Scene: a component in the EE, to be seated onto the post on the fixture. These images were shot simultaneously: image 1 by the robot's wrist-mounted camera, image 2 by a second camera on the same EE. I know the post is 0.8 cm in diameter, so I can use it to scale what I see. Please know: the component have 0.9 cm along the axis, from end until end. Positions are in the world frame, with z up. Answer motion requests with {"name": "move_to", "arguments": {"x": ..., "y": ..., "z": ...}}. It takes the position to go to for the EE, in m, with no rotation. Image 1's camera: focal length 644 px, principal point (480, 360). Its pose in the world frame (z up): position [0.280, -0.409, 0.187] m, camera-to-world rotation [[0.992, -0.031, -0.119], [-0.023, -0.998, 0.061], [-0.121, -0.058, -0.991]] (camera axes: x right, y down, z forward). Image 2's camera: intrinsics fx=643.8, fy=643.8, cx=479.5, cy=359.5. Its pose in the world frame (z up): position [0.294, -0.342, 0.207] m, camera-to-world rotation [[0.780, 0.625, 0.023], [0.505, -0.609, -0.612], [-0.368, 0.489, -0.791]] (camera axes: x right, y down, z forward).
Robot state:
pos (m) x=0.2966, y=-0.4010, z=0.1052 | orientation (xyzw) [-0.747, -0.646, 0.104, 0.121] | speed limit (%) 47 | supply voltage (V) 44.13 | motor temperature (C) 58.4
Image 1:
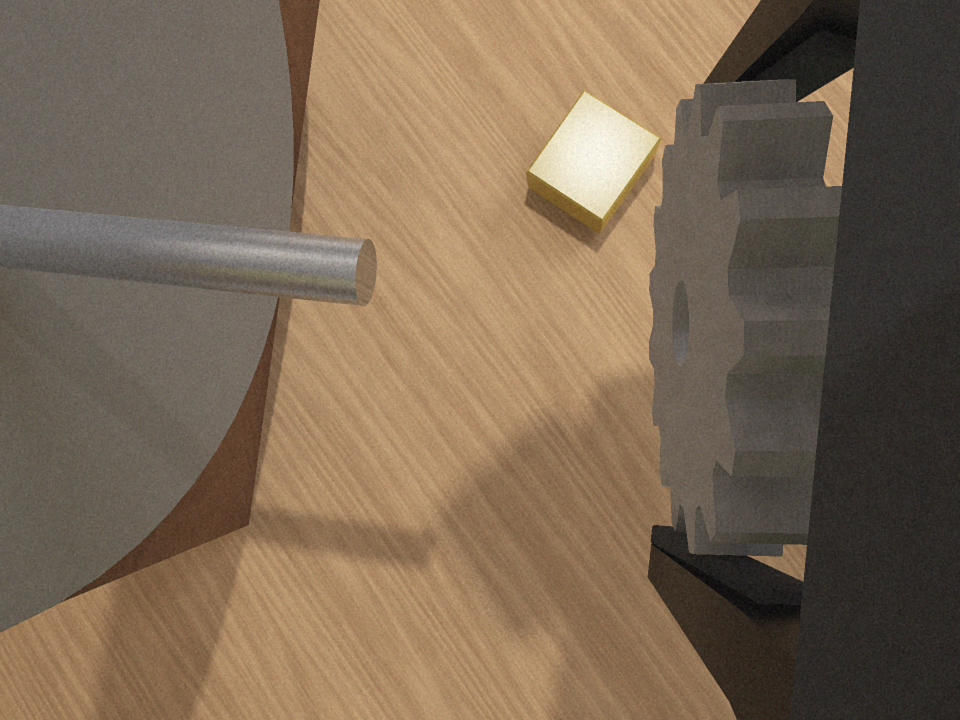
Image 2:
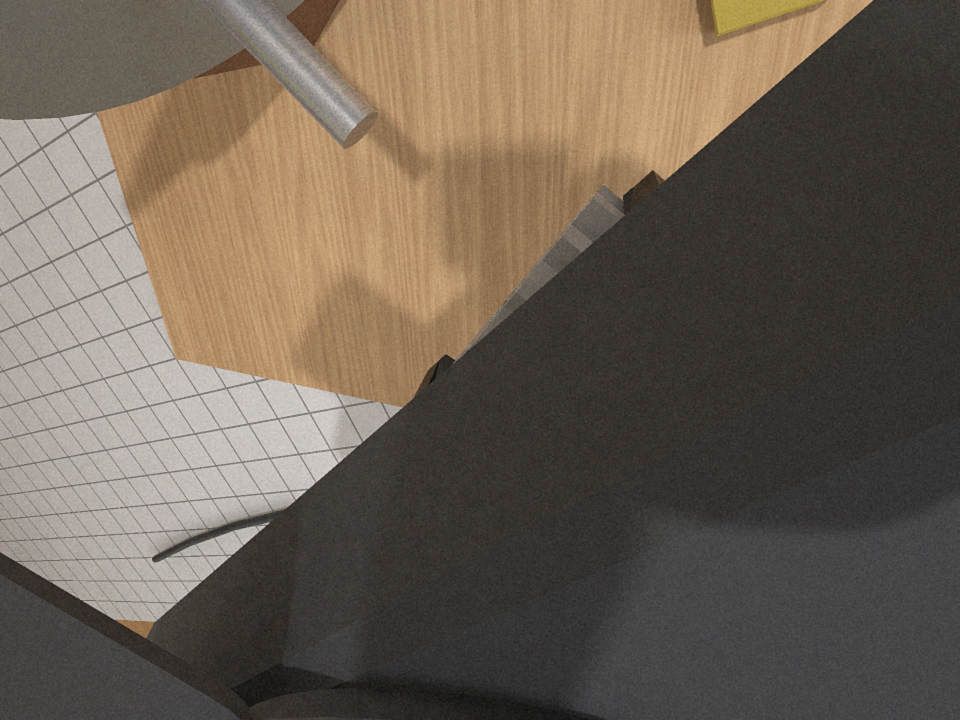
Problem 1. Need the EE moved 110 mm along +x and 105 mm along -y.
{"name": "move_to", "arguments": {"x": 0.4066, "y": -0.5060, "z": 0.1052}}
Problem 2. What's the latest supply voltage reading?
44.13 V
